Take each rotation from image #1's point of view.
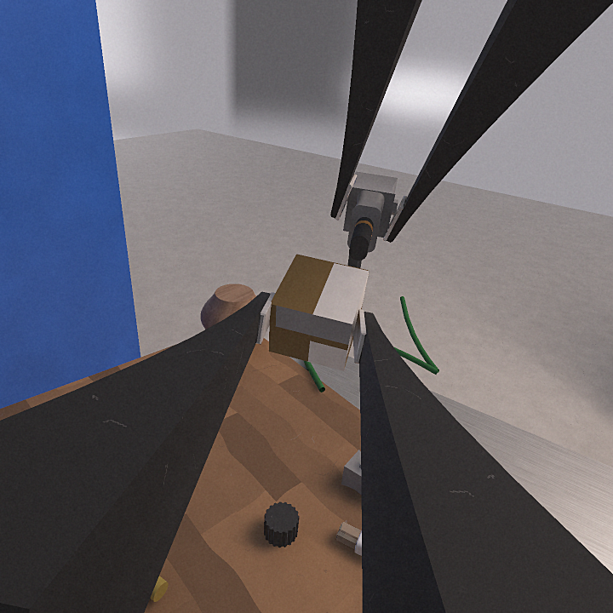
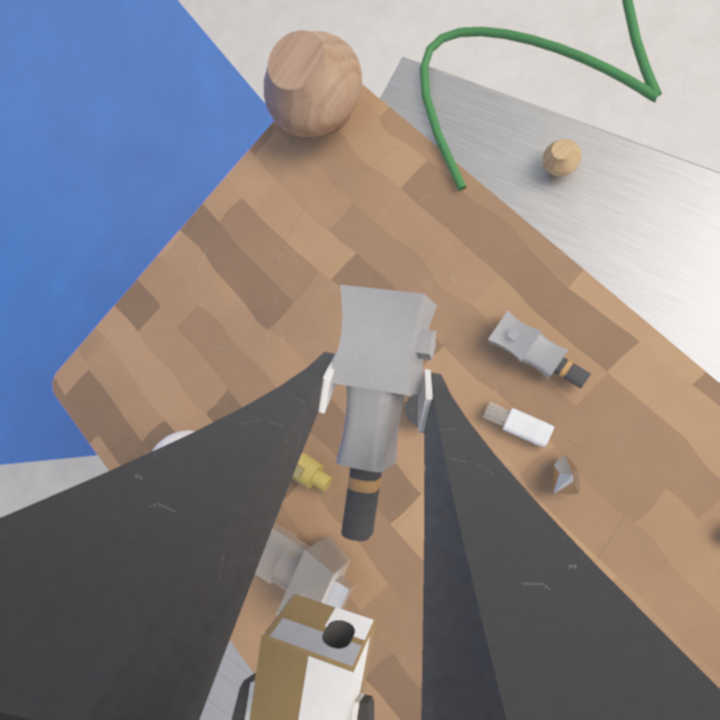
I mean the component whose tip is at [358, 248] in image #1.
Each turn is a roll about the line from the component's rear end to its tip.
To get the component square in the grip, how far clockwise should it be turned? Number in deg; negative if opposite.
13.6
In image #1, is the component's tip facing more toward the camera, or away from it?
Toward
